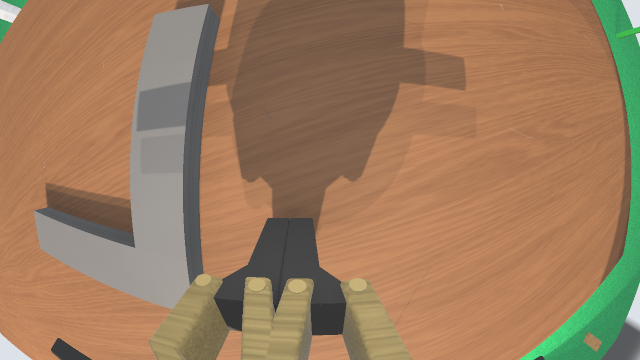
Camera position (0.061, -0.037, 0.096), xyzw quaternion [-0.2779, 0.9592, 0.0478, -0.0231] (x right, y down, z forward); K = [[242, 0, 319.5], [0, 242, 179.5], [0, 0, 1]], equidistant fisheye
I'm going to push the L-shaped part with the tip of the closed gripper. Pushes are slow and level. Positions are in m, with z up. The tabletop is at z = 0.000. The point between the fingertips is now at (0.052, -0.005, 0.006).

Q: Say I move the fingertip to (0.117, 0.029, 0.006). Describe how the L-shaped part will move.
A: It slides along with almost no turn.

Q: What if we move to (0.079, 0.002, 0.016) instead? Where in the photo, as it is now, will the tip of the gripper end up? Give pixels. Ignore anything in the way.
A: (215, 219)

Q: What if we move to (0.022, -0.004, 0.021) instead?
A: (359, 292)

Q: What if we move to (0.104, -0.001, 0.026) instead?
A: (154, 179)
